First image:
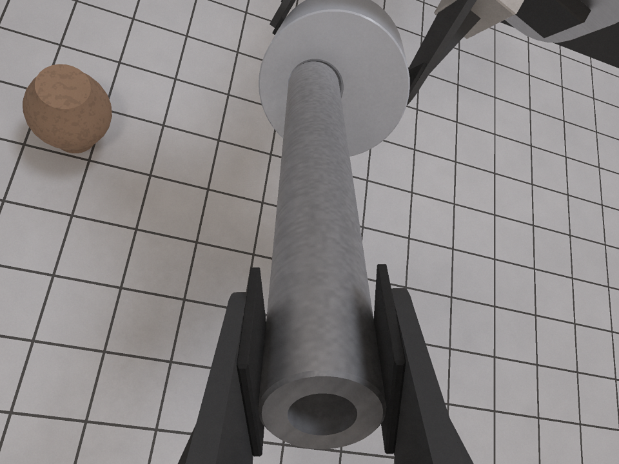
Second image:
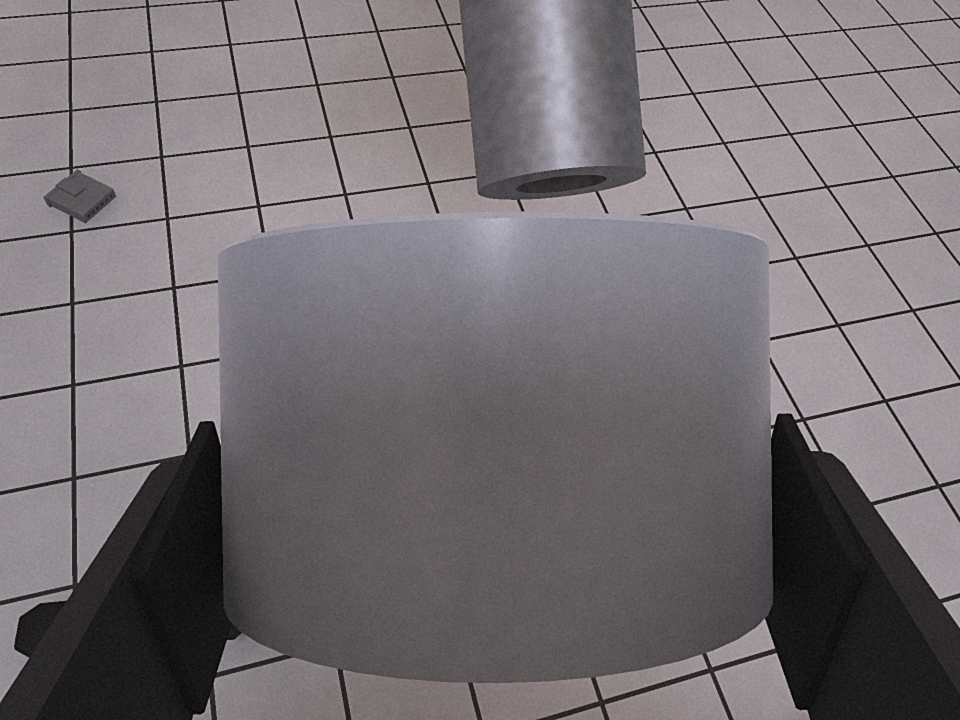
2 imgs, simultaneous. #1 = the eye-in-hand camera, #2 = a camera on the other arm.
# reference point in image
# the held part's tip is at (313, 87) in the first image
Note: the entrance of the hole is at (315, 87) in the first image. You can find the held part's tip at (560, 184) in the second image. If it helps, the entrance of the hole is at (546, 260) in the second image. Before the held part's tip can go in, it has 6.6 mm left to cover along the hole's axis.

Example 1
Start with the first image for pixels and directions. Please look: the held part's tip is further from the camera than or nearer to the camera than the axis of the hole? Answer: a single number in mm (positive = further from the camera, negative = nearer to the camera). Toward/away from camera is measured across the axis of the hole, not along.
-2.2
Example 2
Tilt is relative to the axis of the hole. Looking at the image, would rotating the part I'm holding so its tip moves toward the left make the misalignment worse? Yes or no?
Yes
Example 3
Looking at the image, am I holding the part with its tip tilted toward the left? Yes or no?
Yes
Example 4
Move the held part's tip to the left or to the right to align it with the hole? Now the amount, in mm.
Right, 0.6 mm
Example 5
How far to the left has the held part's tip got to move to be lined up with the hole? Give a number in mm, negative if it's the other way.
-0.6
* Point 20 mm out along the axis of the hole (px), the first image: (309, 112)
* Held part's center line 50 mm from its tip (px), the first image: (315, 169)
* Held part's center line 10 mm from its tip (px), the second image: (550, 71)
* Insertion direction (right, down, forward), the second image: [0.01, 1.00, 0.01]
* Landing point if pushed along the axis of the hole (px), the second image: (562, 257)
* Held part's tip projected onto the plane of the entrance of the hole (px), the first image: (315, 80)
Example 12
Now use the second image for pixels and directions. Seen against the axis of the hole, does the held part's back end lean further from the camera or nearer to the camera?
Nearer
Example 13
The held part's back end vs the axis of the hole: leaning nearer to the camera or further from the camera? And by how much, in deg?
Nearer, 2.8 degrees
